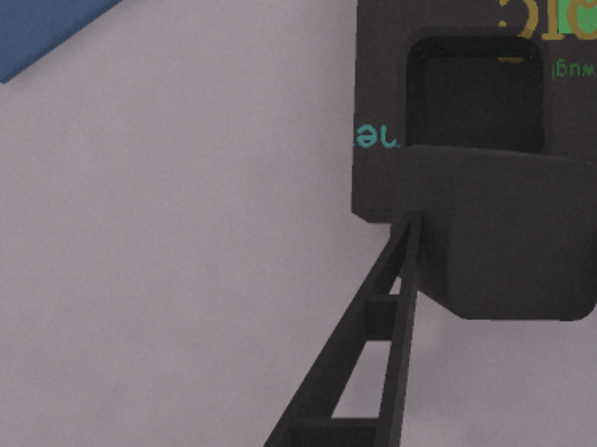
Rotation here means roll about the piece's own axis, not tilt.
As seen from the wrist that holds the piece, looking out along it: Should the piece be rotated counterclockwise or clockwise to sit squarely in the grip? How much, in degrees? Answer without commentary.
Counterclockwise, 4°

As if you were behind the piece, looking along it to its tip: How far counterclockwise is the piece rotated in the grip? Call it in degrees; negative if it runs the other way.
-4
